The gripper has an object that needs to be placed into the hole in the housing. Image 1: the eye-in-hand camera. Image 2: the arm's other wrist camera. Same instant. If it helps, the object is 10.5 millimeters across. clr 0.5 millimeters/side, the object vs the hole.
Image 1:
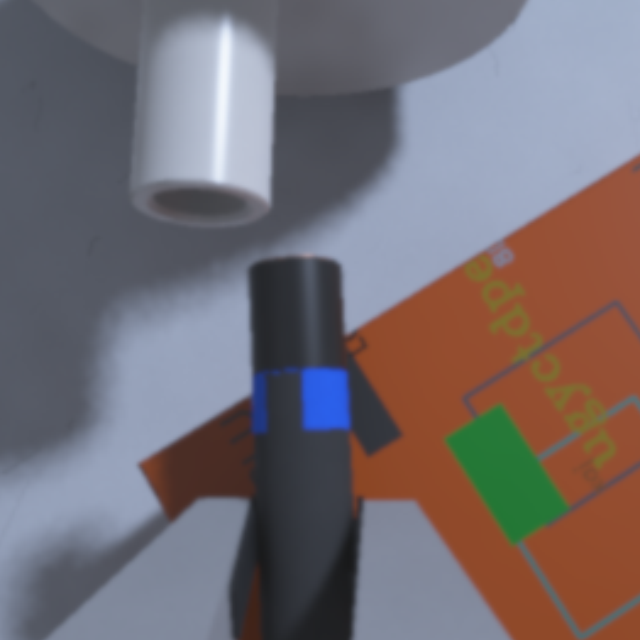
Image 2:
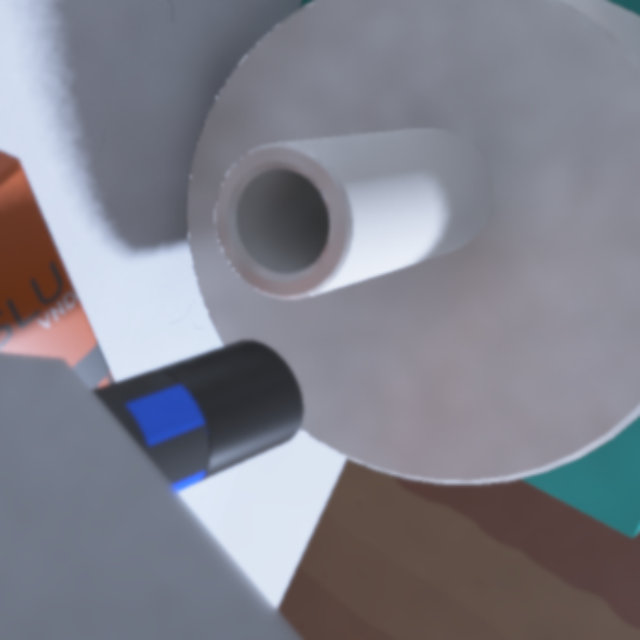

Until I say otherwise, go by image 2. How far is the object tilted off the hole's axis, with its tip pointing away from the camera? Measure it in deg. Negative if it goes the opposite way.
-6

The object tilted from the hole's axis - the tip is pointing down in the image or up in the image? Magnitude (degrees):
0 degrees

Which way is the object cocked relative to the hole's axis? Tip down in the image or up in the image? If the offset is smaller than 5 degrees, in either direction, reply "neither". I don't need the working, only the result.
neither

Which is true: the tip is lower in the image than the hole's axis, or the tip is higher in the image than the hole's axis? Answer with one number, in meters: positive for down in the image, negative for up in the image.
0.0157

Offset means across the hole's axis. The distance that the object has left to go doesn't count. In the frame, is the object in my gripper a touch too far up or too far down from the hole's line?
down
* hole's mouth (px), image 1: (200, 206)
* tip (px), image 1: (294, 264)
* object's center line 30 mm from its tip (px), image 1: (306, 538)
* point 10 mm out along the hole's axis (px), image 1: (195, 285)
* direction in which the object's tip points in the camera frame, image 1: [-0.06, -0.99, 0.14]
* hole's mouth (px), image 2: (276, 222)
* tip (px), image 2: (260, 391)
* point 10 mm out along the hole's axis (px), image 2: (216, 234)
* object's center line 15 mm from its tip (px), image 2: (143, 437)
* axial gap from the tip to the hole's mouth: 0.0098 m
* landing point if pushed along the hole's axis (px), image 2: (318, 367)
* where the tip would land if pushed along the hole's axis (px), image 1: (297, 180)
